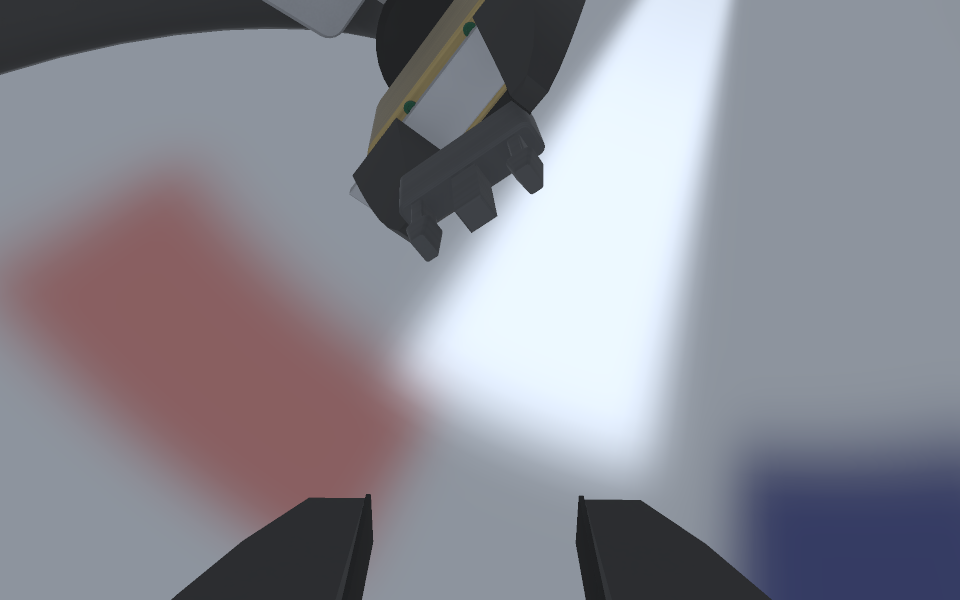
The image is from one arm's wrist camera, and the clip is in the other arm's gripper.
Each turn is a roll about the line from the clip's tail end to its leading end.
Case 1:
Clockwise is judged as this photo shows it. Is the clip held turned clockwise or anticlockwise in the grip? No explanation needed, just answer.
Clockwise

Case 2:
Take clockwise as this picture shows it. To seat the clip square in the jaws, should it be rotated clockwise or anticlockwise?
Anticlockwise

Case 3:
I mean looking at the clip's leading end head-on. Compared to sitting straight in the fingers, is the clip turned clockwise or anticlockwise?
Clockwise

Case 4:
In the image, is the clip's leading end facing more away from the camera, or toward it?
Toward
